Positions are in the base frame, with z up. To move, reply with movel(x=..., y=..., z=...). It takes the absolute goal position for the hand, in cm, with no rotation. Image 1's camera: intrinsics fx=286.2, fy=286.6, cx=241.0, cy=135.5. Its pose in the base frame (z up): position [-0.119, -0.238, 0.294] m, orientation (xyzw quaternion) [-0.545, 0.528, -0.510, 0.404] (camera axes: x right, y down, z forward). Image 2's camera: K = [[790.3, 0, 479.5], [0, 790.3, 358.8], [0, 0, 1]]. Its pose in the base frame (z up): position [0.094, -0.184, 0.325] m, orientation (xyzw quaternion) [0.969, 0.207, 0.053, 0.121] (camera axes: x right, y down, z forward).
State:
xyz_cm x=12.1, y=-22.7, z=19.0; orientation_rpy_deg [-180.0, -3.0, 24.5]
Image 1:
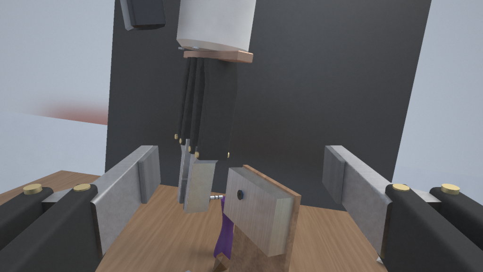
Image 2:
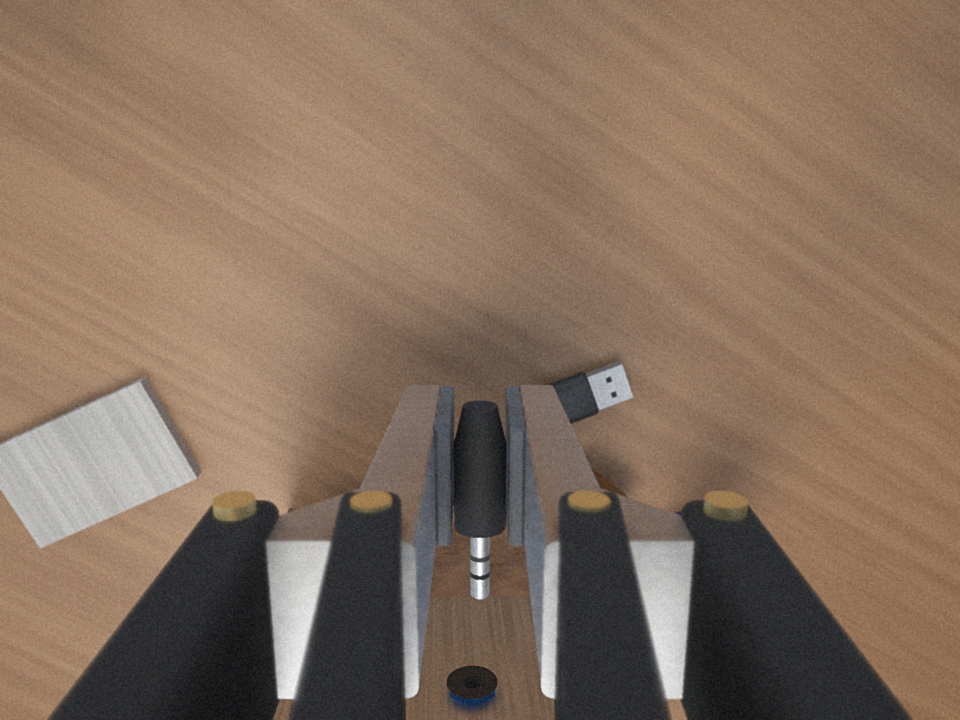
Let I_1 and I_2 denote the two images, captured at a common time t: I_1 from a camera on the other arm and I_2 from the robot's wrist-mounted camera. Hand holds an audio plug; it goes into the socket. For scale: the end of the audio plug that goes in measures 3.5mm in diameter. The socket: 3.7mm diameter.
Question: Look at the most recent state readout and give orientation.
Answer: [-180.0, -3.0, 24.5]
